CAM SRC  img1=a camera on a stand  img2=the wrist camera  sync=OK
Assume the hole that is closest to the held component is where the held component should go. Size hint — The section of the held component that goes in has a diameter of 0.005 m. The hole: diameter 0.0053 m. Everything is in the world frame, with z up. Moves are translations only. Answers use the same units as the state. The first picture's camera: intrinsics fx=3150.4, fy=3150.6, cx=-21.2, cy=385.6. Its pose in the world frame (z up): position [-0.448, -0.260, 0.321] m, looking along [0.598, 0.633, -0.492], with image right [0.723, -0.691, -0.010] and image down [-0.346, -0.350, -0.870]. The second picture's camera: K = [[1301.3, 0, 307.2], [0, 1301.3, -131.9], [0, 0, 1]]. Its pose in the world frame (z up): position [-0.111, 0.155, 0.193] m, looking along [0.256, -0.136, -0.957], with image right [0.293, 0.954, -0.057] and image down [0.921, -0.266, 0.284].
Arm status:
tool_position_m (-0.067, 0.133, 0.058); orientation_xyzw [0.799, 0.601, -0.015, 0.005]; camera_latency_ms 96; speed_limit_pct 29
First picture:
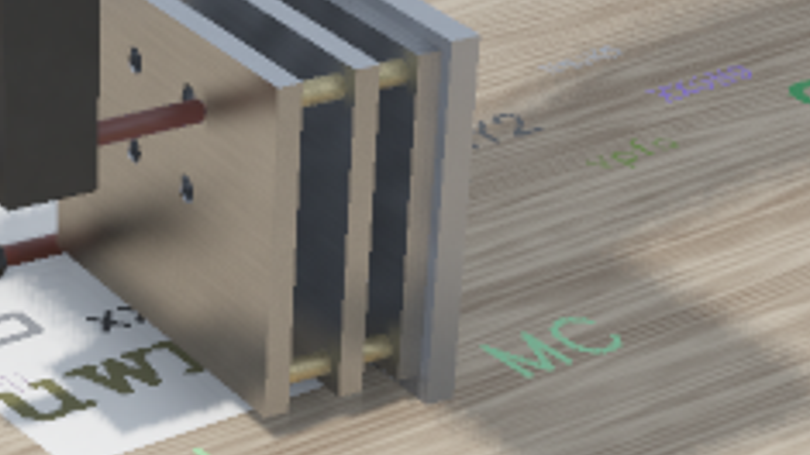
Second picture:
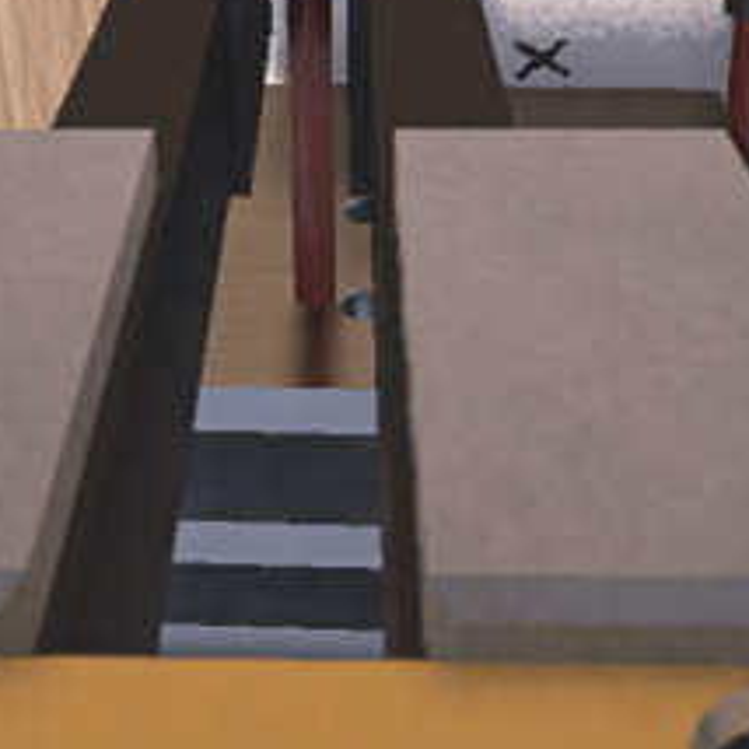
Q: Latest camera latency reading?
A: 96 ms

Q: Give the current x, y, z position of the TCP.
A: (-0.067, 0.133, 0.058)

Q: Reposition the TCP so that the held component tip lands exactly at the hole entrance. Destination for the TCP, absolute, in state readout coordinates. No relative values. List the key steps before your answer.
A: Now at (-0.067, 0.133, 0.058)
Move by (0.002, 0.005, 0.000)
x: -0.067 + 0.002 = -0.065
y: 0.133 + 0.005 = 0.138
z: 0.058 + 0.000 = 0.058
So: (-0.065, 0.138, 0.058)
